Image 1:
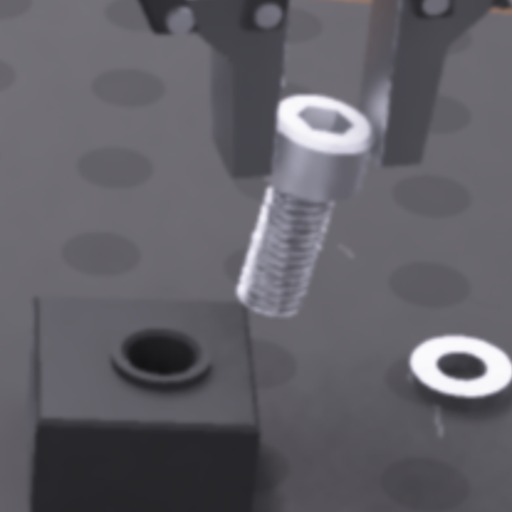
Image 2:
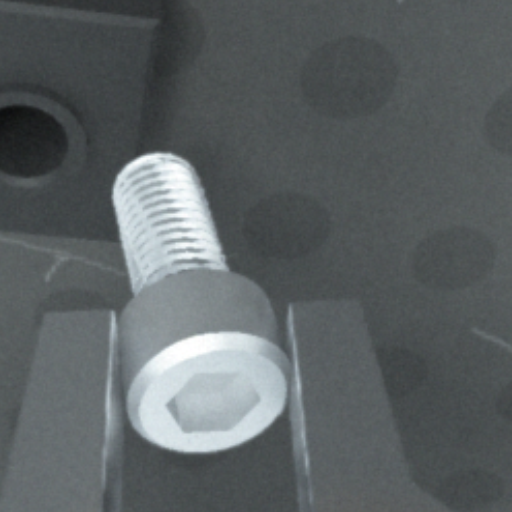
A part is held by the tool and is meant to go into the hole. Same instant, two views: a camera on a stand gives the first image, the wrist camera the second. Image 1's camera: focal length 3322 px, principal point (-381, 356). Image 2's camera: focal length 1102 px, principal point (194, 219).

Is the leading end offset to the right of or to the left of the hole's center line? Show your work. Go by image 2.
Leading end at (155, 186), hole at (22, 146)
Gap along the axis ≈ 9.9 mm
Pushed straight in, it lands at (156, 142)
Its miss has a component of 133.0 px to the right
Scale that way ≈ 7.11 px/mm
Offset = 133.0 / 7.11 = 18.7 mm
So: right
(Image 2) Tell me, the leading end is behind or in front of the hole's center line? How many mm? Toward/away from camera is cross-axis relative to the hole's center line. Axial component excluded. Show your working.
Image 2: leading end at (155, 186), hole at (22, 146)
Image 1: leading end at (268, 300), hole at (161, 351)
Let g be the gap along the axis, d the offset away from image 2's camera, and s the offset to the right in image 2
s ≈ 18.7 mm
In image 2 it looks 2.1 mm out along the axis: 0.61 g + 0.79 d - 0.08 s = 2.1
In image 1 it looks 10.9 mm out along the axis: 0.81 g - 0.58 d + 0.05 s = 10.9
Solving: g = 10.0 mm, d = -3.2 mm
So: in front, 3.2 mm
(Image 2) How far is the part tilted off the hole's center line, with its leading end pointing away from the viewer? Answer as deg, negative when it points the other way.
2
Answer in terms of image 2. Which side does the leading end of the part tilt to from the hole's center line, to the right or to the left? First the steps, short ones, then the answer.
Leading end at (155, 186)
30 mm back along its center line: (198, 345)
If it were straight, that would be at (151, 352)
The difference has a component of 45.4 px to the right
At about 8.75 px/mm, that's 45.4 / 8.75 = 5.2 mm
Its rear end leans asin(5.2 / 30) = 10° that way, so its leading end points to the left
So: left
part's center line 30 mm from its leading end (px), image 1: (311, 161)
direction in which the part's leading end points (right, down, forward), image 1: [-0.15, 0.81, 0.56]
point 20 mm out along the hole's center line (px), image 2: (5, 240)
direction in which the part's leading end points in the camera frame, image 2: [-0.19, -0.62, 0.76]
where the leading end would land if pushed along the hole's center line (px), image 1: (263, 344)
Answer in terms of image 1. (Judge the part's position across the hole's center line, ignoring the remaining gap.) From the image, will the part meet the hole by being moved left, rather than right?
Yes
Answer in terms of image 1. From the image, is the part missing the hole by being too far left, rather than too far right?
No
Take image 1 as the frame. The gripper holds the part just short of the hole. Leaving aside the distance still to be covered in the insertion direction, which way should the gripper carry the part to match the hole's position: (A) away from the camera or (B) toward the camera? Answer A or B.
B
